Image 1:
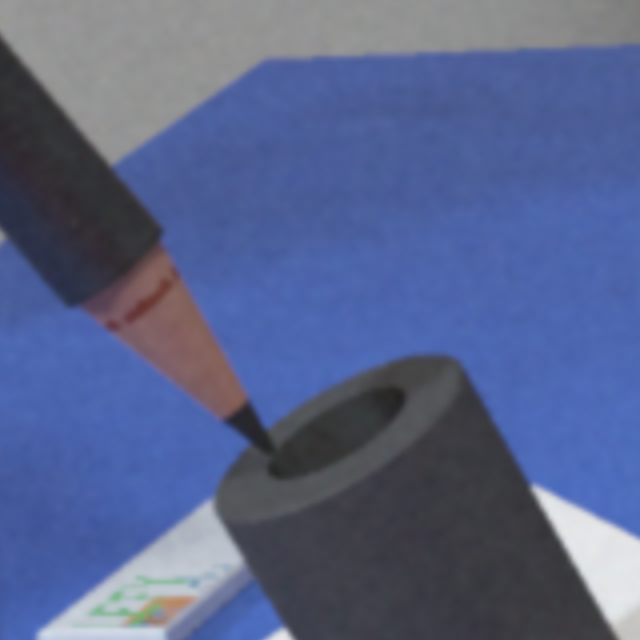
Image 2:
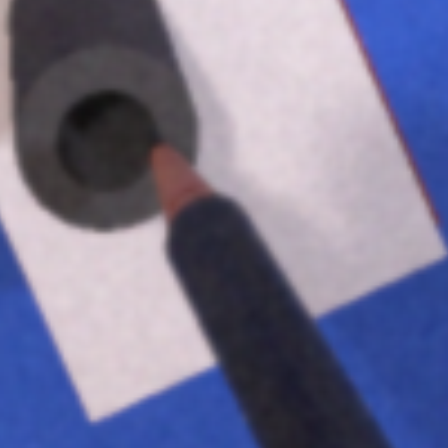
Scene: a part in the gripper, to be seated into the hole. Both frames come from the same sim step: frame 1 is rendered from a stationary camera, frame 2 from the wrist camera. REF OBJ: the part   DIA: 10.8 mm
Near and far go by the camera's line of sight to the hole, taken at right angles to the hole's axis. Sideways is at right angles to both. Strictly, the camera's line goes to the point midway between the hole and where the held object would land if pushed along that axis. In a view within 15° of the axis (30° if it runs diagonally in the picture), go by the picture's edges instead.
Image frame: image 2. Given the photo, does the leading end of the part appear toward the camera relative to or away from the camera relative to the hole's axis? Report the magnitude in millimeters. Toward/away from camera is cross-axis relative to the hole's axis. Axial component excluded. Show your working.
Image 2: leading end at (149, 133), hole at (107, 141)
Image 1: leading end at (271, 452), hole at (336, 432)
Let g be the gap along the axis, d the offset away from image 2's camera, and s the offset to the right in image 2
s ≈ 5.8 mm
In image 2 it looks 0.2 mm out along the axis: 0.48 g + 0.87 d - 0.03 s = 0.2
In image 1 it looks 1.5 mm out along the axis: 0.94 g + 0.33 d = 1.5
Solving: g = 1.8 mm, d = -0.6 mm
So: toward, 0.6 mm

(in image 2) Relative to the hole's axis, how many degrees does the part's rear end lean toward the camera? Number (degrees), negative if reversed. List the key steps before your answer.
Leading end at (149, 133)
30 mm back along its center line: (232, 282)
If it were straight, that would be at (188, 278)
The difference has a component of 17.5 px away from the camera
At about 8.95 px/mm, that's 17.5 / 8.95 = 2.0 mm
Its rear end leans asin(2.0 / 30) = 4° that way, so its leading end points toward the camera
So: -4

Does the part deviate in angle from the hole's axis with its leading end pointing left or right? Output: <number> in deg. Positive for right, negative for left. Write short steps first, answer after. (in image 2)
Leading end at (149, 133)
30 mm back along its center line: (232, 282)
If it were straight, that would be at (188, 278)
The difference has a component of 42.5 px right
At about 9.12 px/mm, that's 42.5 / 9.12 = 4.7 mm
Its rear end leans asin(4.7 / 30) = 9° that way, so its leading end points left
So: -9

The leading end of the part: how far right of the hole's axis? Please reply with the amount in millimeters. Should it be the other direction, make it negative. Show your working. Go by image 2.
Leading end at (149, 133), hole at (107, 141)
Gap along the axis ≈ 1.8 mm
Pushed straight in, it lands at (148, 126)
Its miss has a component of 42.9 px right
Scale that way ≈ 7.4 px/mm
Offset = 42.9 / 7.4 = 5.8 mm
So: 5.8

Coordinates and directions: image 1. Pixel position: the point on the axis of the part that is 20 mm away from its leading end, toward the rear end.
(132, 288)

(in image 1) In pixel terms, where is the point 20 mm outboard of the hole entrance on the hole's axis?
(231, 252)

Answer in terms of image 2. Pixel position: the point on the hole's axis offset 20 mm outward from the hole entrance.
(125, 231)

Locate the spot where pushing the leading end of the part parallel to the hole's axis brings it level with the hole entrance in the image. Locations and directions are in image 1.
(281, 468)
